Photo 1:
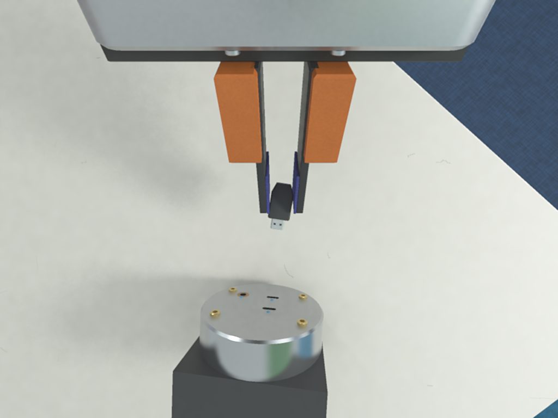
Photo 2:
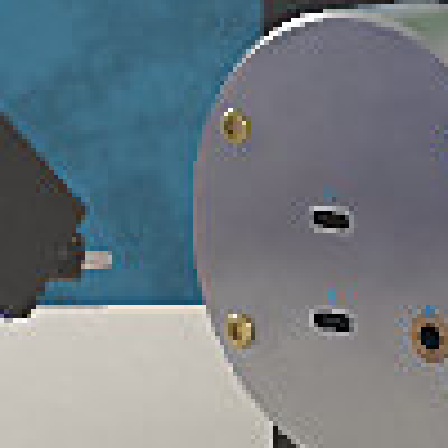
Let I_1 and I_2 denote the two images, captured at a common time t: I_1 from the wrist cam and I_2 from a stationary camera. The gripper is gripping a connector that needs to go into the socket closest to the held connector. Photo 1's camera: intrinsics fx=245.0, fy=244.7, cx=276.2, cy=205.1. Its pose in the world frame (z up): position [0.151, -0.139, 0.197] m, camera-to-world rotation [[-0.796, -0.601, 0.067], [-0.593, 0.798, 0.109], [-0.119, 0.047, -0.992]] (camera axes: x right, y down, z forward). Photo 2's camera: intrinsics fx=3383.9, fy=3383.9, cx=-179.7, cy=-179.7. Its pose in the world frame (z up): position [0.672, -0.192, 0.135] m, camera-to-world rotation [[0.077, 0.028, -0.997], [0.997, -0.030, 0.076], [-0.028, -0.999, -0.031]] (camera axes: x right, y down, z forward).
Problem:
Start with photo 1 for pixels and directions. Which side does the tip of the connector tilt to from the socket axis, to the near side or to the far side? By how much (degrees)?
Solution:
10 deg to the far side
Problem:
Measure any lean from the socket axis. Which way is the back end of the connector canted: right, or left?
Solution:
It's canted right.
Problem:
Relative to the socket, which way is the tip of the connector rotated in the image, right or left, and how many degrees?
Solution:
Left, 6 degrees
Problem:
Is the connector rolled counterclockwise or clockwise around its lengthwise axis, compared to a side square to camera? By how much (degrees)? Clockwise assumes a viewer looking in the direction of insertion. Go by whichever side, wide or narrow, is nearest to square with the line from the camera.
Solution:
Unclear from this view: probably between 6 deg clockwise and 29 deg counterclockwise. A closer look or another angle would help.
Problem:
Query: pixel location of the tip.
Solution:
(276, 228)
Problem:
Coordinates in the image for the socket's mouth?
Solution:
(269, 308)
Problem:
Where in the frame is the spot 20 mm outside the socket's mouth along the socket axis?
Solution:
(270, 277)
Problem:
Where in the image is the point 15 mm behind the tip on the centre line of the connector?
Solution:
(280, 205)
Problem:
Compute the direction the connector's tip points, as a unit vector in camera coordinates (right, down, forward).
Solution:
[-0.15, 0.96, 0.22]
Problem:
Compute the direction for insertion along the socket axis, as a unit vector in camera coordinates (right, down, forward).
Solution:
[-0.05, 1.00, 0.05]
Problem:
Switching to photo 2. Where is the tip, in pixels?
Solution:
(97, 259)
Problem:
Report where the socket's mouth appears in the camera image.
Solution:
(330, 219)
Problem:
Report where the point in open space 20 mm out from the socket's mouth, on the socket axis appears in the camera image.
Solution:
(244, 234)
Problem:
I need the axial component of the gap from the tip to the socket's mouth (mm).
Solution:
50.3
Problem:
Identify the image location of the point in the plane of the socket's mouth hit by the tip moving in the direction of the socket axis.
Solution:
(320, 222)
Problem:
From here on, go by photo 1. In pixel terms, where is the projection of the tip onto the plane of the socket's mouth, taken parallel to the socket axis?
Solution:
(273, 308)
